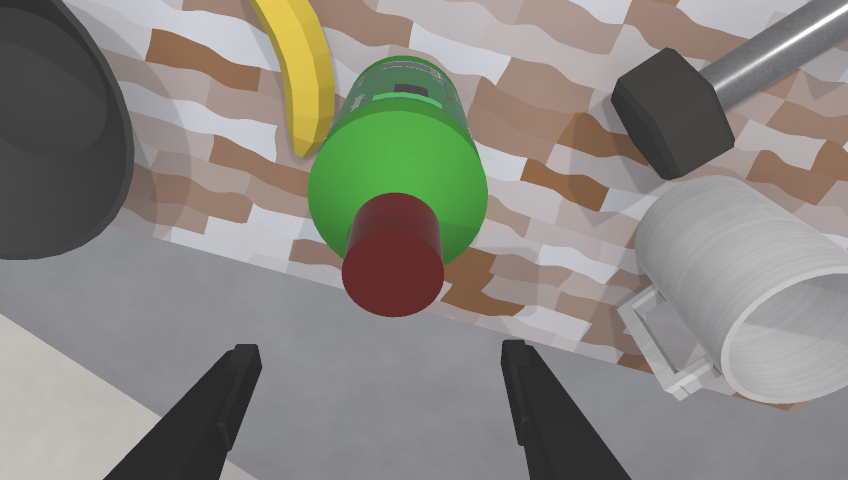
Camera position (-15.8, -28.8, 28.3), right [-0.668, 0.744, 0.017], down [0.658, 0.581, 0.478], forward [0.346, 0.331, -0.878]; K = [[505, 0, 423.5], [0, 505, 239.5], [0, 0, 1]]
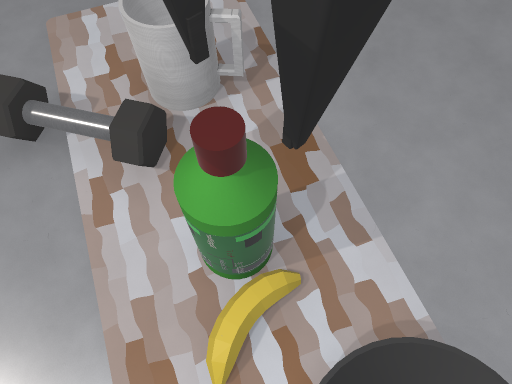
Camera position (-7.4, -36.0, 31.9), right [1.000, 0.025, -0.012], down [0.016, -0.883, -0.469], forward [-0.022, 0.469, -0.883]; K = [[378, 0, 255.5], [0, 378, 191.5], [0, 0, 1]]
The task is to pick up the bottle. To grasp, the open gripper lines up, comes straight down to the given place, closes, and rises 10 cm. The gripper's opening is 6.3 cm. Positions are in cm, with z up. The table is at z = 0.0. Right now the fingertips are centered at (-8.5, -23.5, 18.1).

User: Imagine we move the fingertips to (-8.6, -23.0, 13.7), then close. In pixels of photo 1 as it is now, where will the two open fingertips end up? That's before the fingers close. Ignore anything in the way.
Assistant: (308, 272) and (493, 270)

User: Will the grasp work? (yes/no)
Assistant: no

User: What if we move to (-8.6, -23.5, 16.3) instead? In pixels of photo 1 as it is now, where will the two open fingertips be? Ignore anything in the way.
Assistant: (279, 311) and (494, 308)

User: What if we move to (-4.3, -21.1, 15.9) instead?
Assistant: (268, 417) and (451, 414)

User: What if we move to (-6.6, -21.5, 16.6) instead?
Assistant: (291, 390) and (492, 387)

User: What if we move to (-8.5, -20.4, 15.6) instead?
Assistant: (360, 352) and (554, 349)

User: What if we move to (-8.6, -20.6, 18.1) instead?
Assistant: (351, 406) and (575, 402)
